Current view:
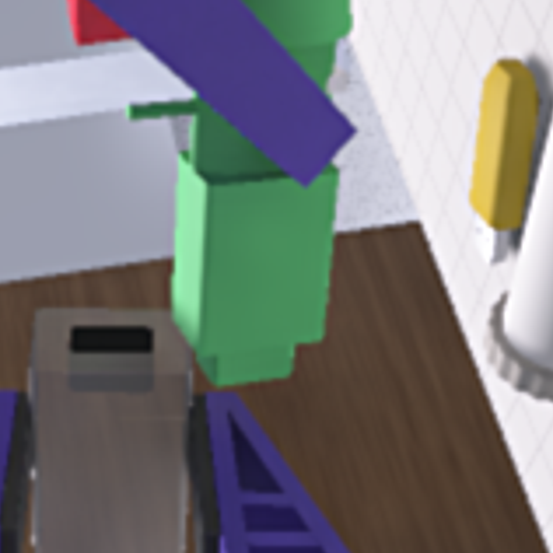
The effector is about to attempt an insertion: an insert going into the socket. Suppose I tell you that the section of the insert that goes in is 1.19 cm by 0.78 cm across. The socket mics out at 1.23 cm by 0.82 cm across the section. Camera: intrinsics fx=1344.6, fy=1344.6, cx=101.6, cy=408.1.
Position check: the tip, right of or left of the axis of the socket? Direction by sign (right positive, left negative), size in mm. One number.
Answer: 19
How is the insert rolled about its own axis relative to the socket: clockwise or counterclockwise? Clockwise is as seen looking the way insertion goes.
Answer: Counterclockwise
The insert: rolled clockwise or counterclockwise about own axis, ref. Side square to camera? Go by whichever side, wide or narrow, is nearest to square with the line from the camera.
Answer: Counterclockwise
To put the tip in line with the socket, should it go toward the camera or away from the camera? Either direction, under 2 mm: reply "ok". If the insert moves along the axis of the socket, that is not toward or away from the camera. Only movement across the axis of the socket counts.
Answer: Away
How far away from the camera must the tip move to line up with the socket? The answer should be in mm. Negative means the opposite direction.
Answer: 7
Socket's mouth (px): (111, 339)
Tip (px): (243, 368)
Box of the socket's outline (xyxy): [68, 325, 154, 353]
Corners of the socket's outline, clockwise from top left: (70, 325), (153, 326), (154, 353), (68, 352)
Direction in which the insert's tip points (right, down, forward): [-0.01, 0.85, 0.53]
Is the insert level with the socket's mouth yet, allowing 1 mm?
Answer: Yes
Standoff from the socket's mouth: 0 mm
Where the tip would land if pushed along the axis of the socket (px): (243, 369)
